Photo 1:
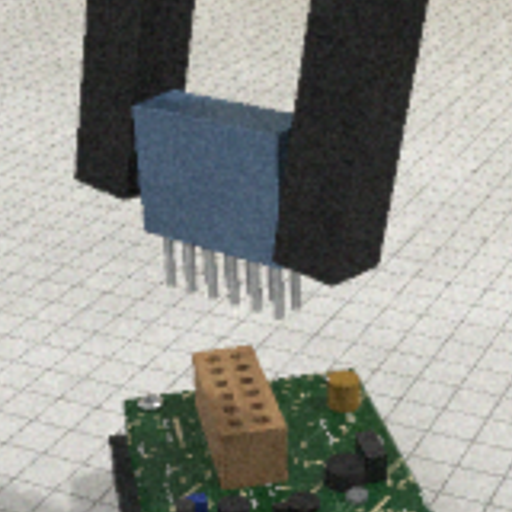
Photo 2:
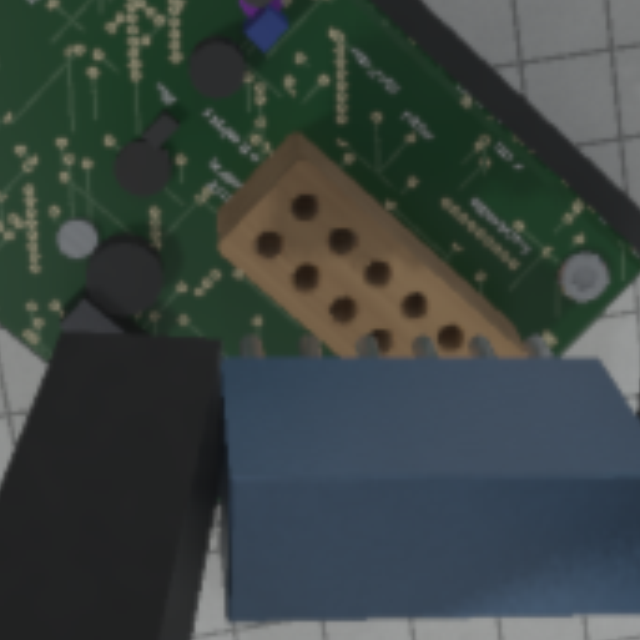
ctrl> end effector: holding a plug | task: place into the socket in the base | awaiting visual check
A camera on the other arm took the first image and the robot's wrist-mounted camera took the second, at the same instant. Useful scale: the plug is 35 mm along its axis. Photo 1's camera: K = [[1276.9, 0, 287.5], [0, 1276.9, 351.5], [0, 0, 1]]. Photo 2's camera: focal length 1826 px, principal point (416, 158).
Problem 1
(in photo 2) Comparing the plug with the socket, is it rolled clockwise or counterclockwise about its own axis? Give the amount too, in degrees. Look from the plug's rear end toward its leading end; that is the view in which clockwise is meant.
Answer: 41° counterclockwise
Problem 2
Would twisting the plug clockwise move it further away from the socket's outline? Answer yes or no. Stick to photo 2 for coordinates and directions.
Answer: No
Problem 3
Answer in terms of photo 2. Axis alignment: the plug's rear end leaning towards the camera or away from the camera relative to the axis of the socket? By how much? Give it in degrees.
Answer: 0°
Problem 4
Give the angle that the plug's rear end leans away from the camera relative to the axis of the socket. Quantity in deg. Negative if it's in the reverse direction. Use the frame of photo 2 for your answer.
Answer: 0
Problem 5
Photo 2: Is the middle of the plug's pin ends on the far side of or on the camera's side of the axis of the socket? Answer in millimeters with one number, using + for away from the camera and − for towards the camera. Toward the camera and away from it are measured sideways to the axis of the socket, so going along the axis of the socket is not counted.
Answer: -1.2
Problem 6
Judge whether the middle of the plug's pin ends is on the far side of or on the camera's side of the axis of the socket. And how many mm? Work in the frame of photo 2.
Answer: 1.2 mm to the camera's side
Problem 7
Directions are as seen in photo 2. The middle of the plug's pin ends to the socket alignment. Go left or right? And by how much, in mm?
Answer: 0.7 mm right
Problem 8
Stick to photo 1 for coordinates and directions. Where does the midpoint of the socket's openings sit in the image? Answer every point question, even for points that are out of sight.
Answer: (236, 387)
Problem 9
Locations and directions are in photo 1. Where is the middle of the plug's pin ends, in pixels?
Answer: (232, 295)
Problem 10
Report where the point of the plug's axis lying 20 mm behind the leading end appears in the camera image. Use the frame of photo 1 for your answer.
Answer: (226, 193)
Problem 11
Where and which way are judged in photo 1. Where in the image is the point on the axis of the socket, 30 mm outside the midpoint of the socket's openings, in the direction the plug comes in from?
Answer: (228, 245)
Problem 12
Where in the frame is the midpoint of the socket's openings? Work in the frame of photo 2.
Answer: (379, 308)
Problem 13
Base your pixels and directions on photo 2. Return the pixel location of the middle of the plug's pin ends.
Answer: (392, 372)
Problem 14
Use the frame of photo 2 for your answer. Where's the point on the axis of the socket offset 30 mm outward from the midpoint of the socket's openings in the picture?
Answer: (417, 421)
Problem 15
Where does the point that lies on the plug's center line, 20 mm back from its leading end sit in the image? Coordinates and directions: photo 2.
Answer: (423, 462)
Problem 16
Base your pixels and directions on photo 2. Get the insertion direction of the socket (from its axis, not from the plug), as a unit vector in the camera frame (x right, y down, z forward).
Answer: [-0.12, -0.24, 0.96]
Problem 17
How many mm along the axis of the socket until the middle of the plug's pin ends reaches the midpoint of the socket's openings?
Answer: 20.5 mm
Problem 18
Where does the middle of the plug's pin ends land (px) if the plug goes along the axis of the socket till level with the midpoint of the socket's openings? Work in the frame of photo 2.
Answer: (370, 300)
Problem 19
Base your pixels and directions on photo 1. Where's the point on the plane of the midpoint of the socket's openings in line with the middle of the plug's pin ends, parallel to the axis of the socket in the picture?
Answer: (237, 390)
